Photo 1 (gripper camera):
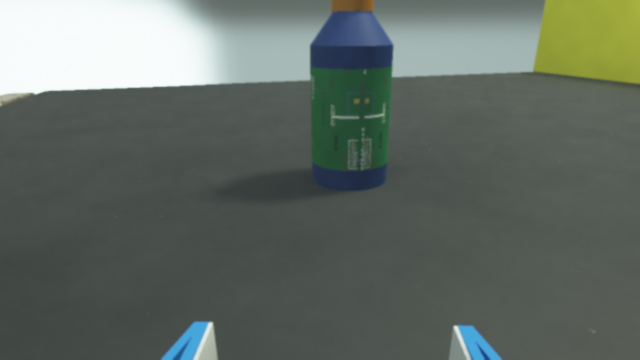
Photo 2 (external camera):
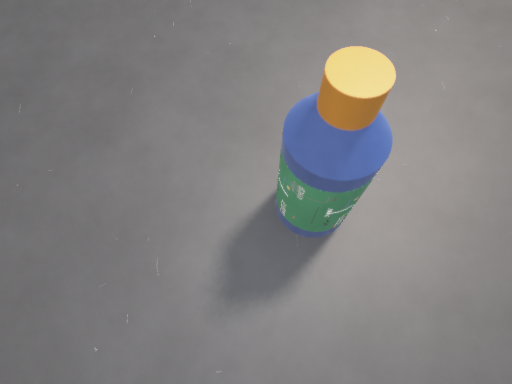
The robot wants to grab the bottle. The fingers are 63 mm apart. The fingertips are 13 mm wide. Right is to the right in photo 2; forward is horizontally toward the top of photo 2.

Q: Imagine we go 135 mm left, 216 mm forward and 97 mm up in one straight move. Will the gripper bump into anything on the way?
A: Yes.
